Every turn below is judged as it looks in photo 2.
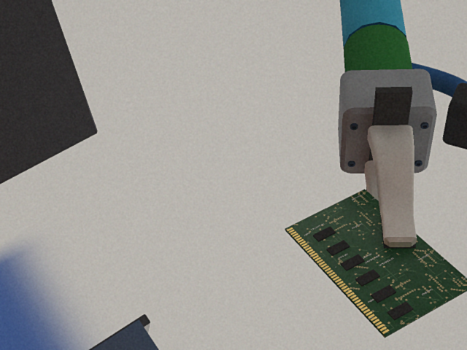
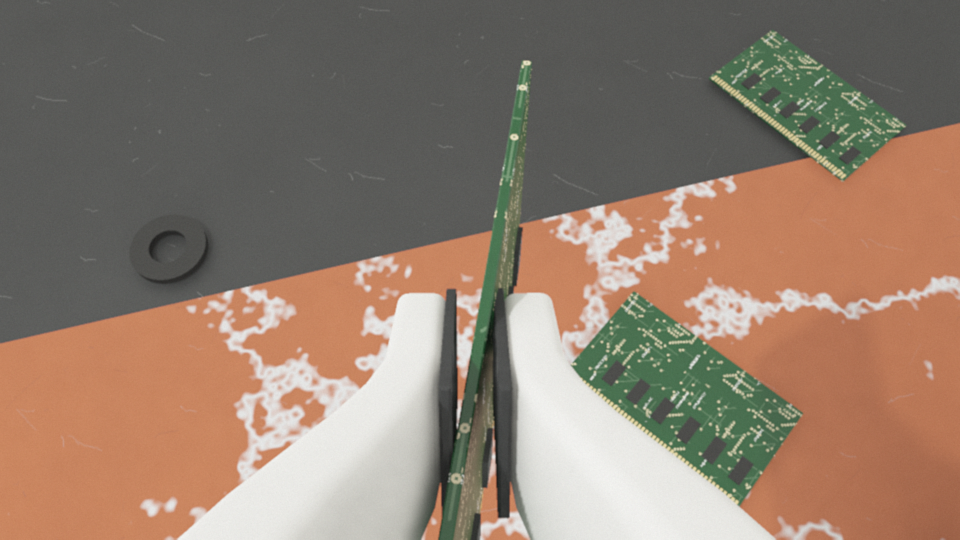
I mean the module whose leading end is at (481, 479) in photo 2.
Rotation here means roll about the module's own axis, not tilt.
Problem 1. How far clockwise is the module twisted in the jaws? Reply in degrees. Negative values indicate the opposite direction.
9
